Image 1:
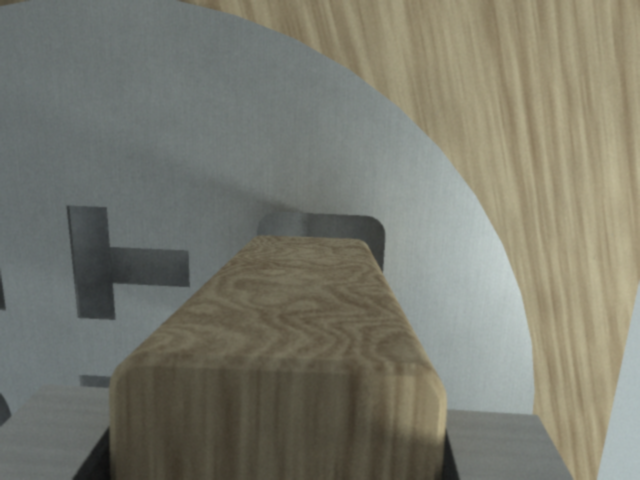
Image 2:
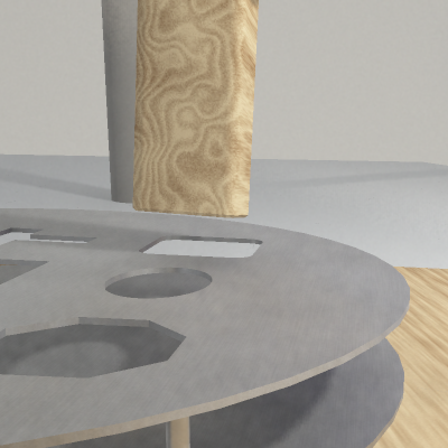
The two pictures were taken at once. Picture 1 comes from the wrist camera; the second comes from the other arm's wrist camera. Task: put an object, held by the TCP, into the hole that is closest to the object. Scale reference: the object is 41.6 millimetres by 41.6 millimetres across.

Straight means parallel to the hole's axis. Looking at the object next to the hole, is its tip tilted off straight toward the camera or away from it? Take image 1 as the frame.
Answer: Its tip is tilted off away from the camera.
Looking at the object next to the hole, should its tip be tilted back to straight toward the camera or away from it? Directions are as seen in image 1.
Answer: Its tip should be tilted back toward the camera.
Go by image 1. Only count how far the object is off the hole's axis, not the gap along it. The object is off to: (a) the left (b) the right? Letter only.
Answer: a
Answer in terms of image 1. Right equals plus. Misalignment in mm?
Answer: -3.2 mm
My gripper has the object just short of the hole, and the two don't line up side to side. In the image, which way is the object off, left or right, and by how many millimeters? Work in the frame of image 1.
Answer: Left, 3.2 mm
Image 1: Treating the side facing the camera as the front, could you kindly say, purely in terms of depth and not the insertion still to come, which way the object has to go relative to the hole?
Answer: Toward the front
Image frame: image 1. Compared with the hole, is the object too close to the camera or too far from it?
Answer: Too far
